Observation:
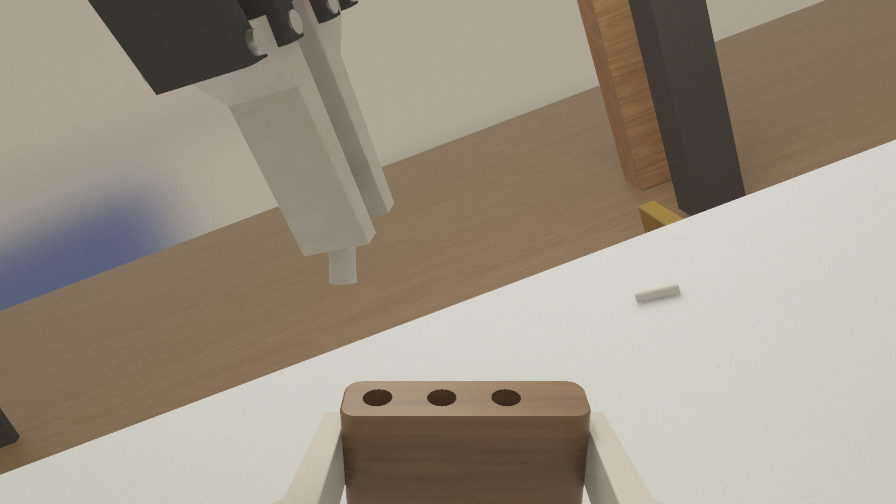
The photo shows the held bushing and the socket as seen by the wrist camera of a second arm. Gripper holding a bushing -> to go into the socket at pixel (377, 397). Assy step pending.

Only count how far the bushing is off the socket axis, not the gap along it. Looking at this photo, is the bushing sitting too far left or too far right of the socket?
It's sitting too far left.

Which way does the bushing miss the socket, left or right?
left

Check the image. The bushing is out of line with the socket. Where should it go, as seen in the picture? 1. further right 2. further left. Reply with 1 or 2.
1

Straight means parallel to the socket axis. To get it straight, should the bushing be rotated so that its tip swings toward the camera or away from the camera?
Away from the camera

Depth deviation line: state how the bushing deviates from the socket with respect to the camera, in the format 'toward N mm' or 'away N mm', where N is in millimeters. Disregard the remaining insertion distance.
away 6.2 mm
